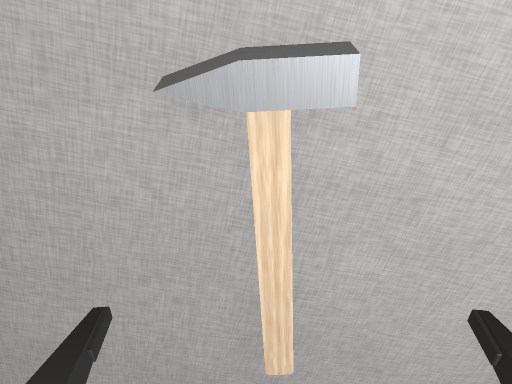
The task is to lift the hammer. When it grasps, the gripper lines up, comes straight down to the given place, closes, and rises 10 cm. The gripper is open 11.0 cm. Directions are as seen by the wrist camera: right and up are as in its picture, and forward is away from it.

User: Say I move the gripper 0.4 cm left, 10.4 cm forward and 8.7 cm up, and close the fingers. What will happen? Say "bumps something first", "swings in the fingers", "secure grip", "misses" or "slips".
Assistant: secure grip

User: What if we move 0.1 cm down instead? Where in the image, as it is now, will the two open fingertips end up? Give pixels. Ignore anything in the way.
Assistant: [111, 316] and [469, 319]

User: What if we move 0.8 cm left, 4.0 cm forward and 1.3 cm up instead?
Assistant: [128, 249] and [398, 251]
